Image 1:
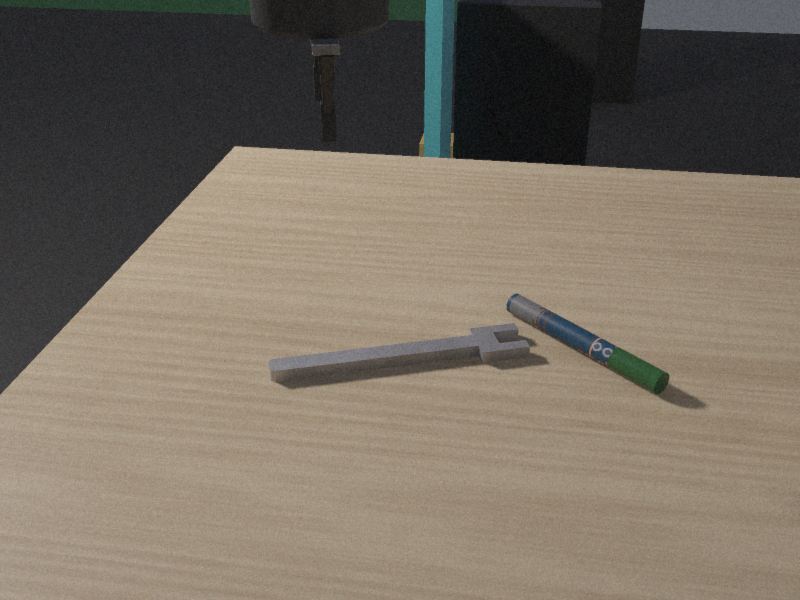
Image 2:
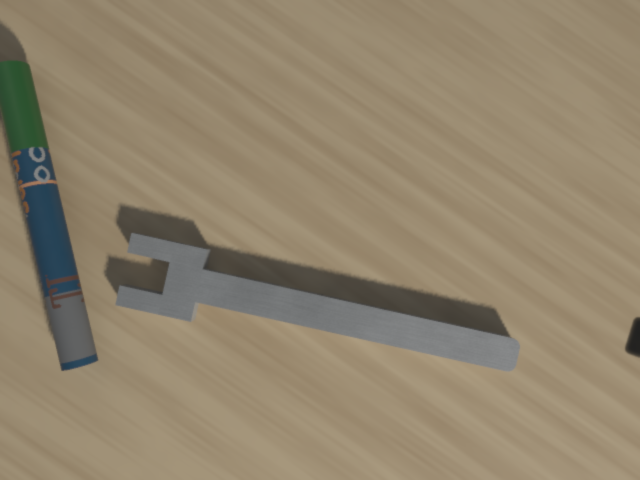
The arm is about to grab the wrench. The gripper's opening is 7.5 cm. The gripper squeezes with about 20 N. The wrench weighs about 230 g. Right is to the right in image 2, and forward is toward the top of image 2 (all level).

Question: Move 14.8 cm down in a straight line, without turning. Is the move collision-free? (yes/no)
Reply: yes
